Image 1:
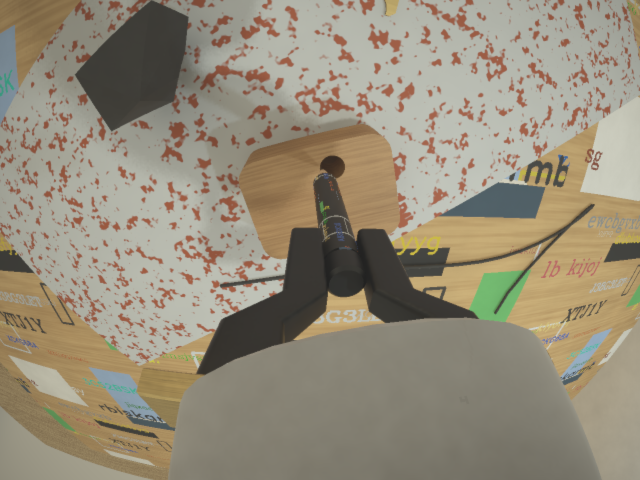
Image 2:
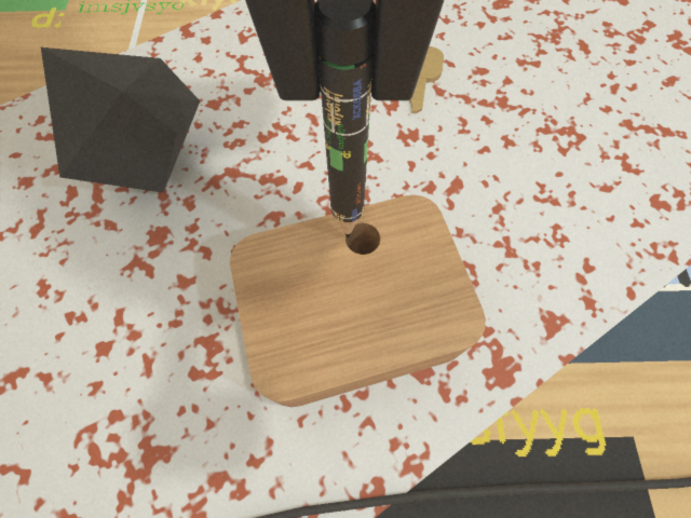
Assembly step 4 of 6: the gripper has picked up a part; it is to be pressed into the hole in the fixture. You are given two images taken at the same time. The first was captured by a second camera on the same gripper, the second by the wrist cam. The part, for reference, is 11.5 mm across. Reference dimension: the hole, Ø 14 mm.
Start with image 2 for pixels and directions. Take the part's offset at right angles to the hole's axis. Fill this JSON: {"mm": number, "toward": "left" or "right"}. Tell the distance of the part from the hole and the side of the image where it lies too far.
{"mm": 6.0, "toward": "left"}

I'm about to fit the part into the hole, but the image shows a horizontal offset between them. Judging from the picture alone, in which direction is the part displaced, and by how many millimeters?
Left, 6.0 mm.

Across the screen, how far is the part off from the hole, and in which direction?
6.0 mm to the left
